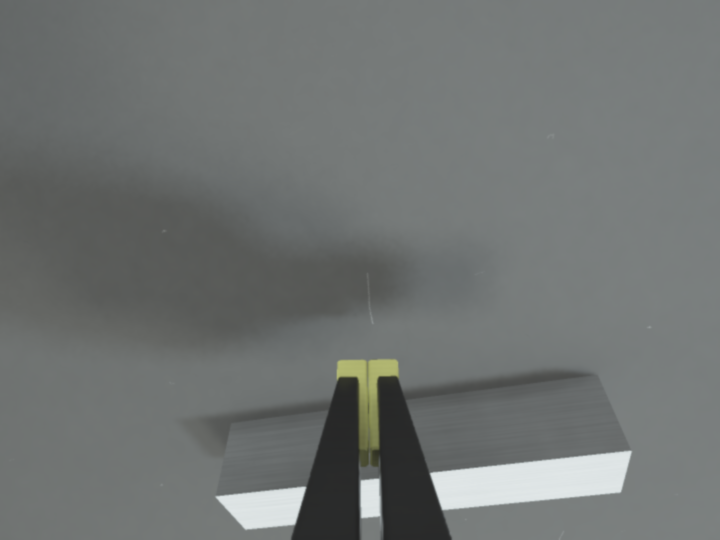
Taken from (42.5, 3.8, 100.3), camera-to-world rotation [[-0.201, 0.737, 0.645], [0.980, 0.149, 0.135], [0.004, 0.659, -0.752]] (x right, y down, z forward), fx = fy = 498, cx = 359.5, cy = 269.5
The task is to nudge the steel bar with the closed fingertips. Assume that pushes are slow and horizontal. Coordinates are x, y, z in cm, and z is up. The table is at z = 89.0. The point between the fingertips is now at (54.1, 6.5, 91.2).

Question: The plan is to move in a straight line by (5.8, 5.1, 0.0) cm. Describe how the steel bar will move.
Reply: It slides, and turns clockwise by about 20° (seen from above).

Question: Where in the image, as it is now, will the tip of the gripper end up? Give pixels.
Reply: (465, 477)
